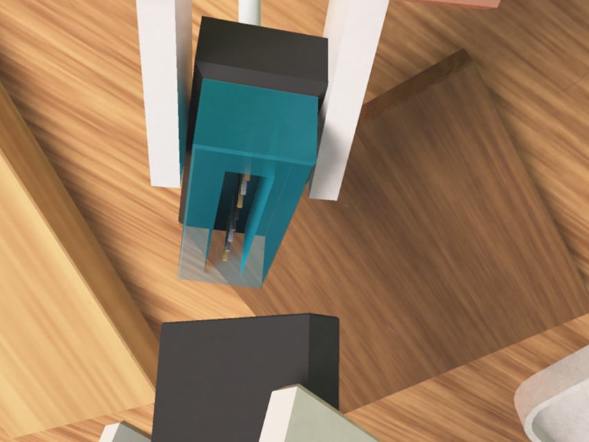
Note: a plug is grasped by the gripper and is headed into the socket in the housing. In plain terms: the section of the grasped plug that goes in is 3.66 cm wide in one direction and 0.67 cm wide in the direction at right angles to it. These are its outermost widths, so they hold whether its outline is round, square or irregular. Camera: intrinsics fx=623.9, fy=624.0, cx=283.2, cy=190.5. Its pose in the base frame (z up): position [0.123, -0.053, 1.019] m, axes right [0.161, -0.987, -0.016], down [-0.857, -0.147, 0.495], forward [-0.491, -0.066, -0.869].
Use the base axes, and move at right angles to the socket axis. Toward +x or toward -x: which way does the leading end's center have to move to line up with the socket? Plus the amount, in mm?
+x, 6.6 mm

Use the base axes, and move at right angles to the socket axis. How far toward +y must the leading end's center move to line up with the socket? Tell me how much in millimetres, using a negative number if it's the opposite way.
2.9

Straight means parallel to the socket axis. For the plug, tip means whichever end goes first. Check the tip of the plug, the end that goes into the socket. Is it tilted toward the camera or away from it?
Toward the camera

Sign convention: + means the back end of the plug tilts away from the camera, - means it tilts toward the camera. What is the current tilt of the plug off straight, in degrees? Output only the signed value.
+14

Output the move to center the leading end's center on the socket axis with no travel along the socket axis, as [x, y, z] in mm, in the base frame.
[6.6, 2.9, 3.8]

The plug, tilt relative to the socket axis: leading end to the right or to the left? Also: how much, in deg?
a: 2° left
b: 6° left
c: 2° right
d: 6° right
a

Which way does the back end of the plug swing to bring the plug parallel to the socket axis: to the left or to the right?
left

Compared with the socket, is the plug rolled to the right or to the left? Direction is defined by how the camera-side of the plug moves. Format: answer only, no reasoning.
right

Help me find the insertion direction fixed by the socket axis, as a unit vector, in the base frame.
[0.49, 0.04, -0.87]

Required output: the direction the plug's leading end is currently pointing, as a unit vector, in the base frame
[0.68, 0.09, -0.73]

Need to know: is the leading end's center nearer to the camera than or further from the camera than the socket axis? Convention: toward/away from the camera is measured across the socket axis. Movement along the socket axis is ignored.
further

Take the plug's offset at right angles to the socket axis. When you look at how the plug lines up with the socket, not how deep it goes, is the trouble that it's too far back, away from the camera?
Yes

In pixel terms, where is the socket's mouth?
(233, 232)

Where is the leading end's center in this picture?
(241, 319)

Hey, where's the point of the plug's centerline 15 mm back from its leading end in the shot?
(236, 415)

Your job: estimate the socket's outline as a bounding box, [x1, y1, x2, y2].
[203, 171, 274, 277]

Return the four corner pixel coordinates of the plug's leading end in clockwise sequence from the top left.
(161, 322), (309, 312), (339, 316), (191, 325)

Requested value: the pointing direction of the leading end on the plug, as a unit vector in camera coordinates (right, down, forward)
[0.03, -0.96, 0.29]

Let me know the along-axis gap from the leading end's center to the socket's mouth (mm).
12.1 mm

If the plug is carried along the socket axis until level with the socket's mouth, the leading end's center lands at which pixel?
(247, 253)
